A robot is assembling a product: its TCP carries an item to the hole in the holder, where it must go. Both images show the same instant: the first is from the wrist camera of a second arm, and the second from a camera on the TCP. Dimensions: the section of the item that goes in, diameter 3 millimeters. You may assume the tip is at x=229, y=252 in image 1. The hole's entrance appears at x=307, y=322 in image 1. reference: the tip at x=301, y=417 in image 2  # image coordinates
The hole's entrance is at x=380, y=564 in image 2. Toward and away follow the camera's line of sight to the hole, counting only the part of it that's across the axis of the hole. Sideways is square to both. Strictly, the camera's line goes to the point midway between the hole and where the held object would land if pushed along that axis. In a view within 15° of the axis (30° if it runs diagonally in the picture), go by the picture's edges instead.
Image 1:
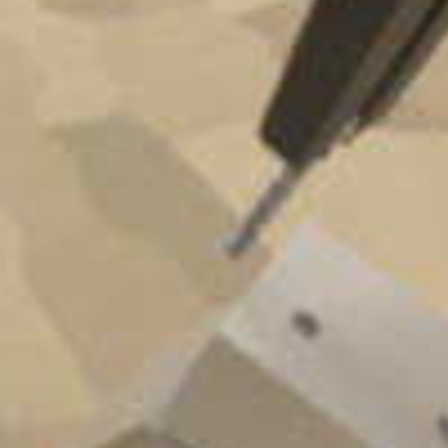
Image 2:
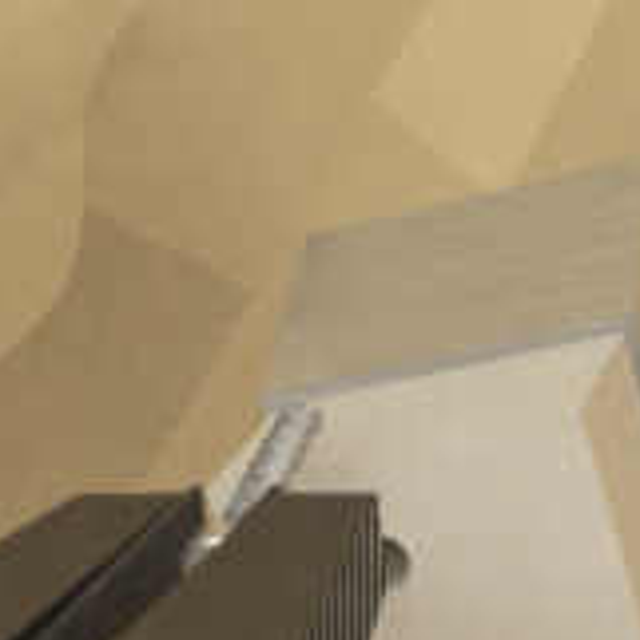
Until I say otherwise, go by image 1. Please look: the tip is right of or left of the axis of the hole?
Left

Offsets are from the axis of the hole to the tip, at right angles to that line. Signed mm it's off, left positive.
12.0 mm
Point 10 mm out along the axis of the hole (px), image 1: x=346, y=267
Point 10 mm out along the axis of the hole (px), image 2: x=342, y=620
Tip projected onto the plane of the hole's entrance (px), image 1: x=220, y=266

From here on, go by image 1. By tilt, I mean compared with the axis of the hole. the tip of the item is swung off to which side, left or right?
left

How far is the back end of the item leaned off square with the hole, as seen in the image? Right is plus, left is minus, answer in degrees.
5°
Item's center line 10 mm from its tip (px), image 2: x=269, y=477

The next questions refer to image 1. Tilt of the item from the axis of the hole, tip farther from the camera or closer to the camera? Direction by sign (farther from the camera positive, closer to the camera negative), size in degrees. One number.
-3
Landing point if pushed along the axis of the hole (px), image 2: x=312, y=405
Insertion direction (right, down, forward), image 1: [-0.39, 0.74, 0.55]

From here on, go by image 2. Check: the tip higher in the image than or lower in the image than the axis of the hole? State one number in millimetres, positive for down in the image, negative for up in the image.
-11.3

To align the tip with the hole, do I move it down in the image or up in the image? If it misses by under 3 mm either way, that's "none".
Down

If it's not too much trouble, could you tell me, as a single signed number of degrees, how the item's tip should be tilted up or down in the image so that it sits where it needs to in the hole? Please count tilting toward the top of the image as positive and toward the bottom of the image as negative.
-4°

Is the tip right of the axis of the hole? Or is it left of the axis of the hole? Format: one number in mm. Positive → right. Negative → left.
-4.0

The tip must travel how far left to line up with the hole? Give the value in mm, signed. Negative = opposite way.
-4.0
